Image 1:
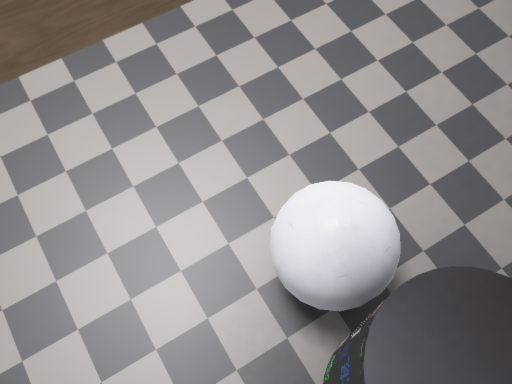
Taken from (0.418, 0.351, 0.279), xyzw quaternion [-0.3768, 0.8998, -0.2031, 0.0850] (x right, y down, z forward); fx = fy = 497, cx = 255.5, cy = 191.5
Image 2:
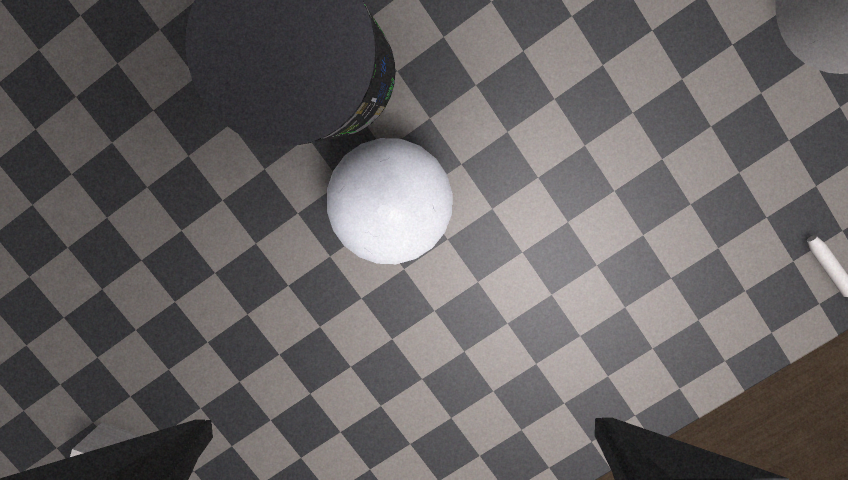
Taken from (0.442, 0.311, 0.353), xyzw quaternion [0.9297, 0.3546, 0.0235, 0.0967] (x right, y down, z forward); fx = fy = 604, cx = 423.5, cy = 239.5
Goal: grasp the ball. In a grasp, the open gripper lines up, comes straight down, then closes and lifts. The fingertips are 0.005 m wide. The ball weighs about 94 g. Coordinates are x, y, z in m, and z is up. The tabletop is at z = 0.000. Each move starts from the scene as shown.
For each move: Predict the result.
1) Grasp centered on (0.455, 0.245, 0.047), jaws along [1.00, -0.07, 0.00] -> A finger hits the can on the way in.
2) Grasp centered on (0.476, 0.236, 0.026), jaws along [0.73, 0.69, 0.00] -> A finger catches its edge, and pushes it aside.
